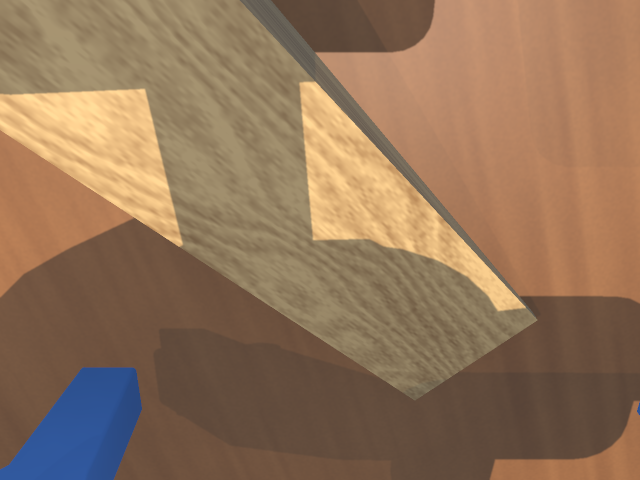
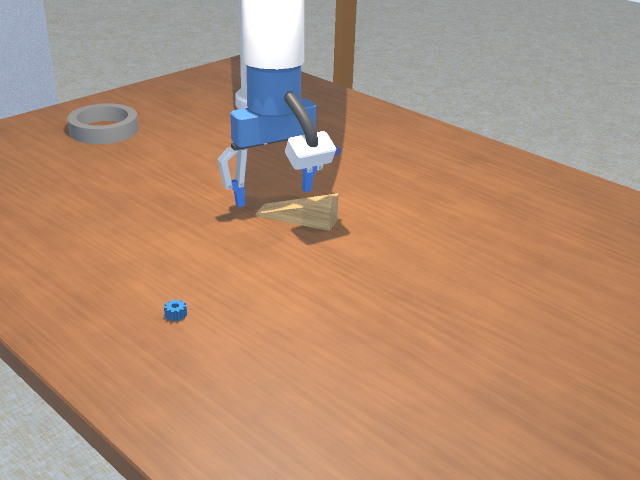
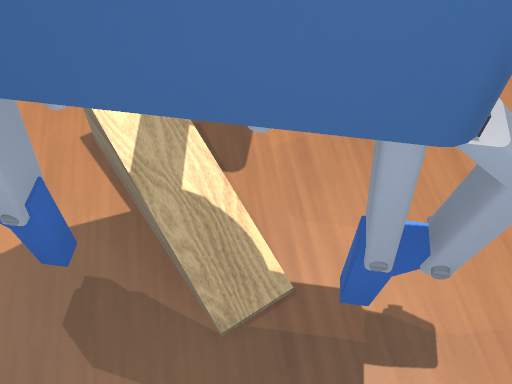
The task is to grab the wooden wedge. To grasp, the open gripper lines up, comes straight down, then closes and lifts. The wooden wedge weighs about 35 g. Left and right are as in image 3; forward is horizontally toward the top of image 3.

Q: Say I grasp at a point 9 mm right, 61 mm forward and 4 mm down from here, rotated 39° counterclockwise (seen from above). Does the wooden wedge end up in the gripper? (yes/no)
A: no
